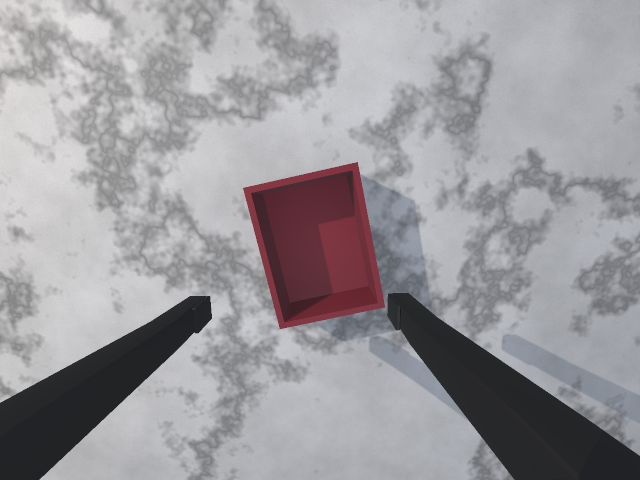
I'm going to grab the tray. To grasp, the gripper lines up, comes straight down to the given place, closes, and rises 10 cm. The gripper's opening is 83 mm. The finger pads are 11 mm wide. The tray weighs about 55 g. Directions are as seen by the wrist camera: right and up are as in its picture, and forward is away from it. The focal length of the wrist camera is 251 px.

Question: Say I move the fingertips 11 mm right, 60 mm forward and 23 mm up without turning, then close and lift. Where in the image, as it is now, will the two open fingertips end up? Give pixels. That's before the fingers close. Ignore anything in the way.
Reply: (263, 252) and (379, 250)

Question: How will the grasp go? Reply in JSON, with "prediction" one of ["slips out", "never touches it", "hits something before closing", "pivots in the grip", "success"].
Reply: {"prediction": "success"}

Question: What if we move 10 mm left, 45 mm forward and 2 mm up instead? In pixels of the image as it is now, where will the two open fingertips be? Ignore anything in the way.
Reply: (225, 285) and (352, 283)
